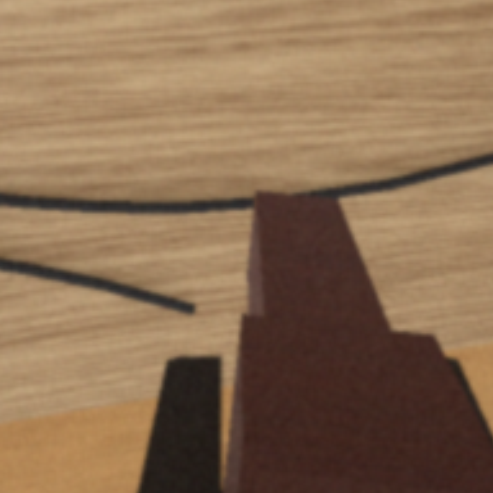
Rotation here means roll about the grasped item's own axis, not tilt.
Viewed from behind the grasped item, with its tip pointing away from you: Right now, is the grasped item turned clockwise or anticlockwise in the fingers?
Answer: clockwise
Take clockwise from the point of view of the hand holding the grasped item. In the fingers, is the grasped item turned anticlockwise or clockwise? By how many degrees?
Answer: clockwise, 6 degrees
